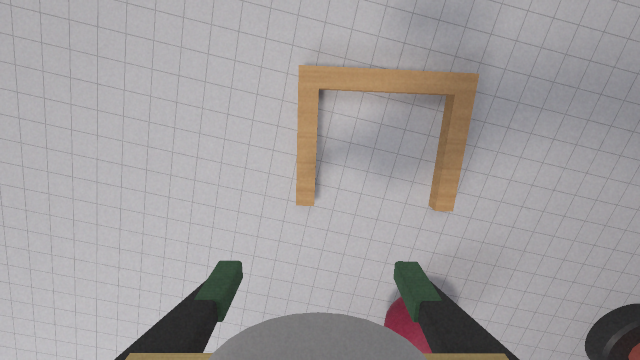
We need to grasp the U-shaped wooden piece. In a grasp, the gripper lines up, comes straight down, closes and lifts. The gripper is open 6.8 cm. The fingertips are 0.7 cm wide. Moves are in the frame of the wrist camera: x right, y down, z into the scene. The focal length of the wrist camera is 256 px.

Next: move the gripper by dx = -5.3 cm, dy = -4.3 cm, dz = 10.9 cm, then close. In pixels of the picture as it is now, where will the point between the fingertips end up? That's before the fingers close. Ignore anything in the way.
(259, 176)

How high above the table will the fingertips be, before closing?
0.9 cm

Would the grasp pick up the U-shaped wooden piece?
No.

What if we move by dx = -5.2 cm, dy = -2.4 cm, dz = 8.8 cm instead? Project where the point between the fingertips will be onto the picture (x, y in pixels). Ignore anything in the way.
(253, 200)

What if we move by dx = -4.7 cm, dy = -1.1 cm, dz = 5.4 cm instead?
(248, 224)

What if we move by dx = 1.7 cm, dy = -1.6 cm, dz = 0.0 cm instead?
(355, 233)

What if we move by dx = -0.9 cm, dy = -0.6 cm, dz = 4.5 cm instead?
(303, 235)

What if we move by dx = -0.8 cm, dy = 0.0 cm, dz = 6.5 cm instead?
(307, 237)

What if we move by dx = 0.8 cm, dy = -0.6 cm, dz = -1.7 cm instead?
(338, 269)

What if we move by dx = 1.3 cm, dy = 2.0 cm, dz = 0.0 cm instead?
(346, 313)
